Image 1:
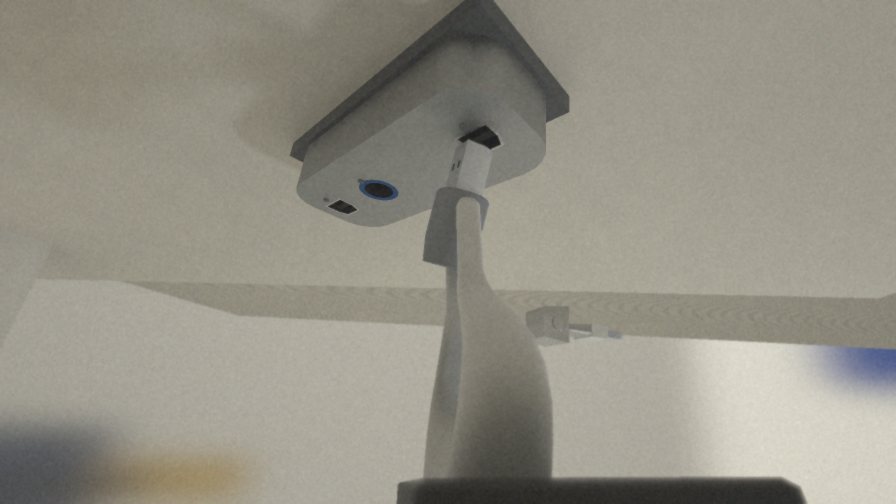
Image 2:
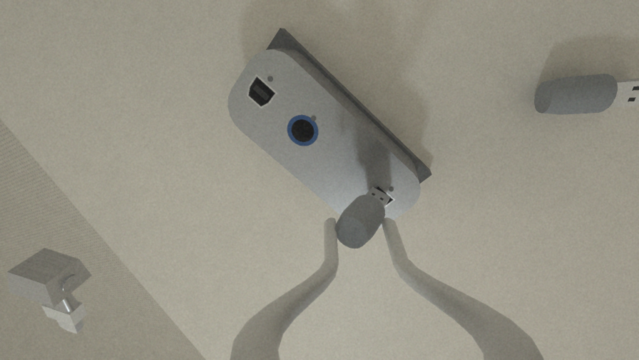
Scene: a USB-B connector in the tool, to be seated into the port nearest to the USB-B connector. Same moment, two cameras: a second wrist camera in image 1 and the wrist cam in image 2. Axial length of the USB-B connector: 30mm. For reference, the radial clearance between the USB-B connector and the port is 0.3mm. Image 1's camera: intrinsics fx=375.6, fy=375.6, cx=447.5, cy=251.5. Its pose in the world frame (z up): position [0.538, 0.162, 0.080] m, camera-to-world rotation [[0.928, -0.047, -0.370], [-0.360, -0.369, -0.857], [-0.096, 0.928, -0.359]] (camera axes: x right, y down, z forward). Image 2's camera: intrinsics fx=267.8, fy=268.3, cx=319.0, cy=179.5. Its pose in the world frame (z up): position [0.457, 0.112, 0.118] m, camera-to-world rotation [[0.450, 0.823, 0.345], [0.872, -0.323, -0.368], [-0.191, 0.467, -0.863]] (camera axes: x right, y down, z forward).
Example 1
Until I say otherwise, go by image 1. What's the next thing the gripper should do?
Swing the USB-B connector's tail end 9° right and 16° towards the camera, pivoting on its leading end. Twist it 23° clockwise, as seen from its tail end. Shift the USB-B connector 1.3 mm right. Then push it straight in.
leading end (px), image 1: [475, 148]
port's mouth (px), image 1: [481, 140]
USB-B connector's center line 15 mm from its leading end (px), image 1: [460, 207]
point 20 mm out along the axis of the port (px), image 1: [475, 213]
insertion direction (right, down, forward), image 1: [0.10, -0.93, 0.36]
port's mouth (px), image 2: [378, 198]
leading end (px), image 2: [377, 198]
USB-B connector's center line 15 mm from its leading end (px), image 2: [365, 213]
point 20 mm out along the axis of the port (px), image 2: [378, 228]
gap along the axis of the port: 2.2 mm
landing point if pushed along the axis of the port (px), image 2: [377, 195]
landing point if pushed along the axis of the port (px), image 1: [475, 140]
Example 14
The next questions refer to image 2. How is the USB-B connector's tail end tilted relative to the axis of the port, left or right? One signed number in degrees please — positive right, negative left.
-16
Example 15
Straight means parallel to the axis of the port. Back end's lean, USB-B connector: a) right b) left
b
